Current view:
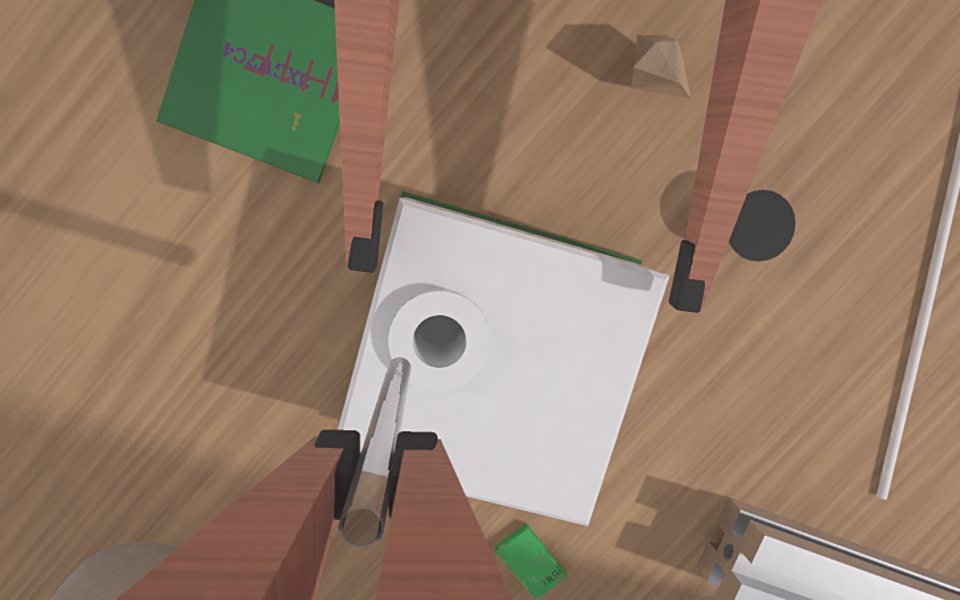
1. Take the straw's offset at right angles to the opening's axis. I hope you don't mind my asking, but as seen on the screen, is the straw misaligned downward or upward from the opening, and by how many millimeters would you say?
Downward, 4 mm
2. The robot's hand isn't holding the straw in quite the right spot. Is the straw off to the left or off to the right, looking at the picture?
It's off to the left.
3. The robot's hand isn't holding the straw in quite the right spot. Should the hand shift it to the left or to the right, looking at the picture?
It should shift it to the right.
